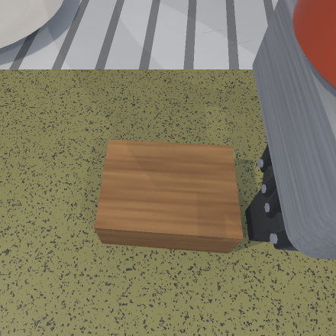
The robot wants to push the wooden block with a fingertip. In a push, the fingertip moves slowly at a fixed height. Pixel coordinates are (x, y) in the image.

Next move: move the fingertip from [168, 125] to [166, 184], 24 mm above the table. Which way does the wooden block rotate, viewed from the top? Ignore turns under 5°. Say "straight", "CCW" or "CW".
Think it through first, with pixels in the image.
In the image, it goes mostly down.
The center of mass is at [166, 194]. Projected to the push's height, it's at [167, 189].
The push's line passes through the center of mass.
Pushing down, through the center of mass, slides it with almost no turn.
Answer: straight
